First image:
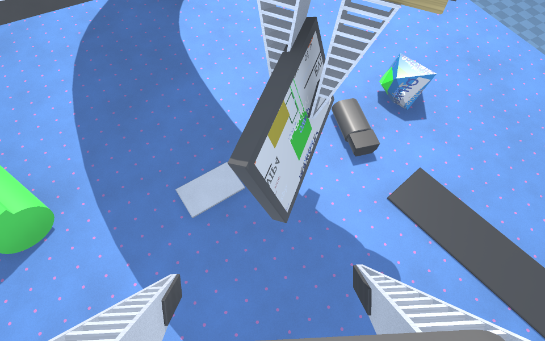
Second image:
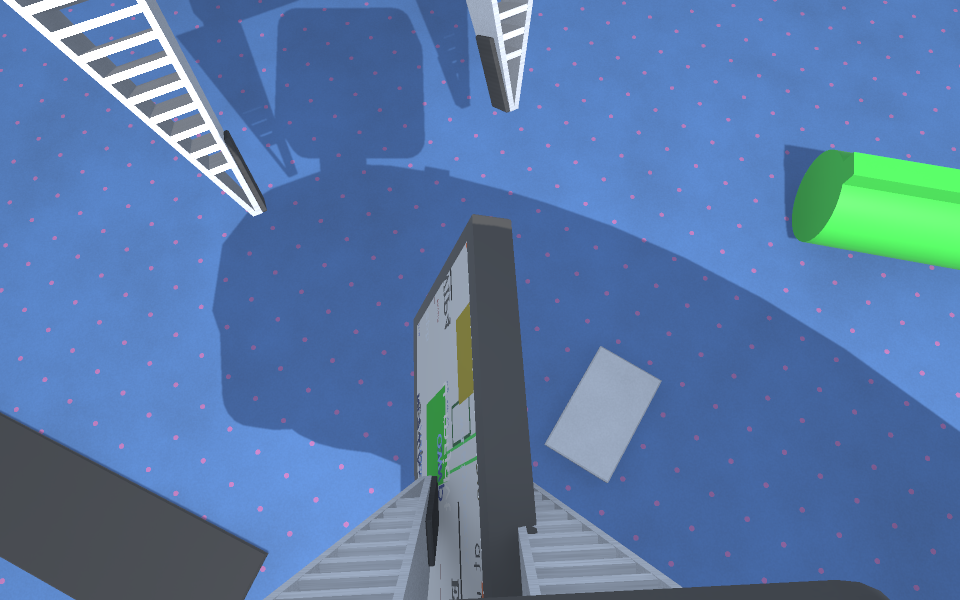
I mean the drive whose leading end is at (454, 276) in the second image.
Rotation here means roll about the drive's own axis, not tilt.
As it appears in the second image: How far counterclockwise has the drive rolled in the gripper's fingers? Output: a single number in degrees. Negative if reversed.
-19.0
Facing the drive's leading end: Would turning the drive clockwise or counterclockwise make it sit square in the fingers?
clockwise
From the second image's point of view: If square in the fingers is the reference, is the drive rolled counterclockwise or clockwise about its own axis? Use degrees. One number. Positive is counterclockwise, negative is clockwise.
-19.0
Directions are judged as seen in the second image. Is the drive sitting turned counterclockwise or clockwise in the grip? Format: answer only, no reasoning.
clockwise
